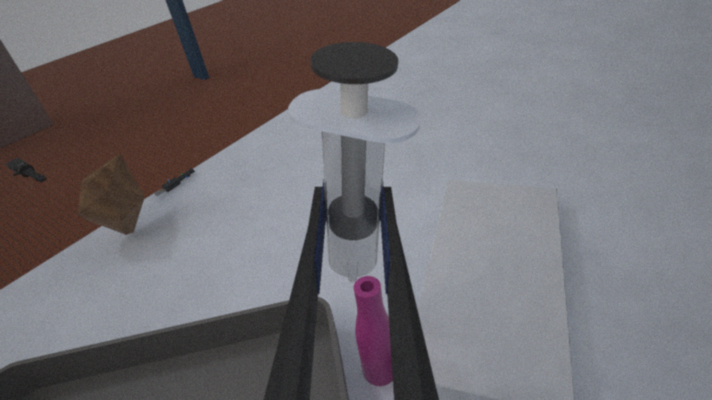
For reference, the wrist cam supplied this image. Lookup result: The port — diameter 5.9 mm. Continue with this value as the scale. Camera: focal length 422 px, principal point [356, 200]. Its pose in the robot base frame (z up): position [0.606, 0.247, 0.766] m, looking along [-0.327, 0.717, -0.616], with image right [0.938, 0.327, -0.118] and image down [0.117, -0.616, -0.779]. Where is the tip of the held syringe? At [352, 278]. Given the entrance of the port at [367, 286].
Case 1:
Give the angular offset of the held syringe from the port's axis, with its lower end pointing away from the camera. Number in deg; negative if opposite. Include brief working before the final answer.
Lower end at [352, 278]
50 mm back along its center line: [353, 179]
If it were straight, that would be at [333, 175]
The difference has a component of 6.6 px towards the camera
At about 1.8 px/mm, that's 6.6 / 1.8 = 3.7 mm
Its top leans asin(3.7 / 50) = 4° that way, so its lower end points away from the camera
So: 4
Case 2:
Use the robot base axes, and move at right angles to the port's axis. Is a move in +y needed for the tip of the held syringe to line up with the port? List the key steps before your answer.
Move right ≈ 5.3 mm, along [0.90, 0.44, 0.00]
Move away from the camera ≈ 3.5 mm, along [-0.44, 0.90, 0.00]
y: 5.3 × 0.44 + 3.5 × 0.9 = 5.5 mm
So: yes
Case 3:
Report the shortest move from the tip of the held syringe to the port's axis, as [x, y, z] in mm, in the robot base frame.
[3.2, 5.5, 0.0]
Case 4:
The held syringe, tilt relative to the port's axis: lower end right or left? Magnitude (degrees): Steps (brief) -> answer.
Lower end at [352, 278]
50 mm back along its center line: [353, 179]
If it were straight, that would be at [333, 175]
The difference has a component of 19.1 px right
At about 3.16 px/mm, that's 19.1 / 3.16 = 6.0 mm
Its top leans asin(6.0 / 50) = 7° that way, so its lower end points left
So: 7° left
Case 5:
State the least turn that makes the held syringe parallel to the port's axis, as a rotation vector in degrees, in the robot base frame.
[-1, -8, 0]
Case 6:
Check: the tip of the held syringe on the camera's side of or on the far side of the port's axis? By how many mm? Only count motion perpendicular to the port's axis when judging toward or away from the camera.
3.5 mm to the camera's side
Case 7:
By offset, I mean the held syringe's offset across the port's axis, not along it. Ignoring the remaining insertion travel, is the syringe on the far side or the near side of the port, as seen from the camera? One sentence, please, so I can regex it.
It is on the near side.
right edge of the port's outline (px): [374, 285]
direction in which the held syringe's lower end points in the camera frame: [-0.01, 0.75, 0.66]
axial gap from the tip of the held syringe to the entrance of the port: 10.0 mm
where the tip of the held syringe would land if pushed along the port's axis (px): [355, 295]
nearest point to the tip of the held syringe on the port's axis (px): [364, 270]
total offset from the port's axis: 6.4 mm
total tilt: 8°
